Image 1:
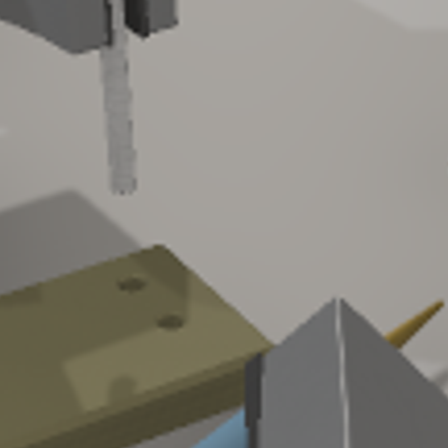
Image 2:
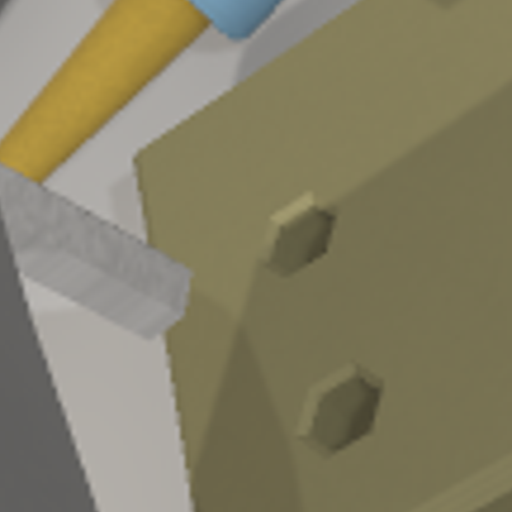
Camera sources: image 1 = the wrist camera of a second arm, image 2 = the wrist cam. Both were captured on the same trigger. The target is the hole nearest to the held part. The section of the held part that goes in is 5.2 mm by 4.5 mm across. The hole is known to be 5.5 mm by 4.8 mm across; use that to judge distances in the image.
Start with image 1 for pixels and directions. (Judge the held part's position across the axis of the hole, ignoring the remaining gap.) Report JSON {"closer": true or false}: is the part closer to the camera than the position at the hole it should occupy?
{"closer": false}
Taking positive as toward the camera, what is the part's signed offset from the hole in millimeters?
-2.4 mm
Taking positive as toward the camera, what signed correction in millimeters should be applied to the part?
+2.4 mm
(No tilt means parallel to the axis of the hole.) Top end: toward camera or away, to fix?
toward
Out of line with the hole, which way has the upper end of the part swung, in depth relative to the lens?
Away from the lens
